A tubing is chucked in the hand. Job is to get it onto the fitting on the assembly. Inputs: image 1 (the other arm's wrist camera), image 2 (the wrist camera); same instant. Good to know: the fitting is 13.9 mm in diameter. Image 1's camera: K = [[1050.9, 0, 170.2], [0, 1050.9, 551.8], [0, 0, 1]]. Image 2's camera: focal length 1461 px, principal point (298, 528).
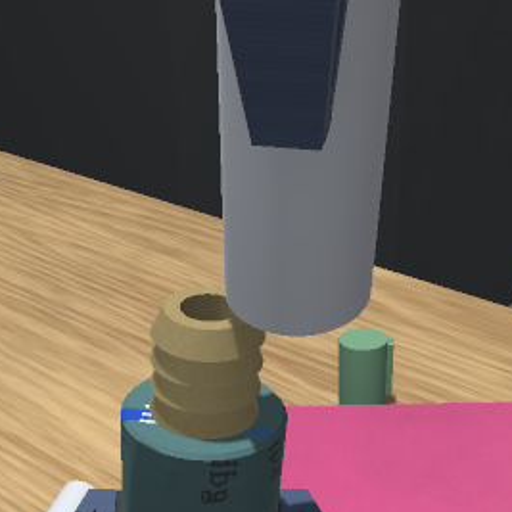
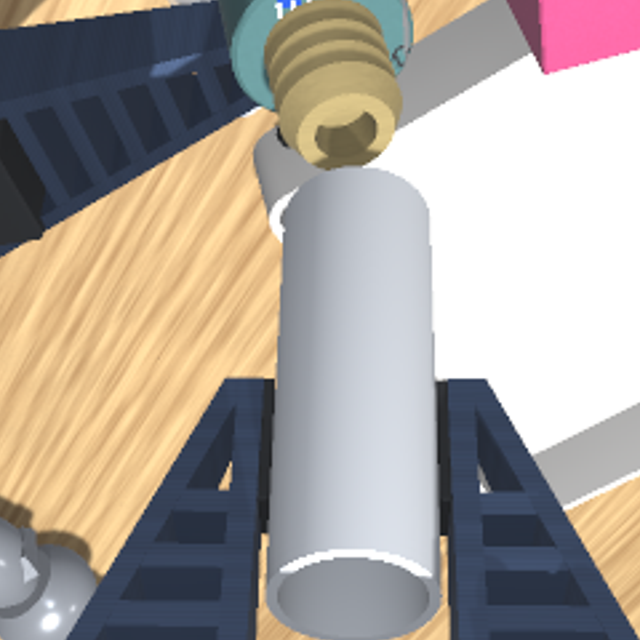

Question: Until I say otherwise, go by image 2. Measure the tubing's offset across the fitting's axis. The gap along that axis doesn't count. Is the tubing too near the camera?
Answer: No
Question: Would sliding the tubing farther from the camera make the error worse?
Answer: Yes
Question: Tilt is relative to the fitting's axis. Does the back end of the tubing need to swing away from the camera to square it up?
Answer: Yes
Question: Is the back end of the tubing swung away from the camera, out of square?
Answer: No
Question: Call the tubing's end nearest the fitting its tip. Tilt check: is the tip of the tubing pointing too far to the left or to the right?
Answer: right
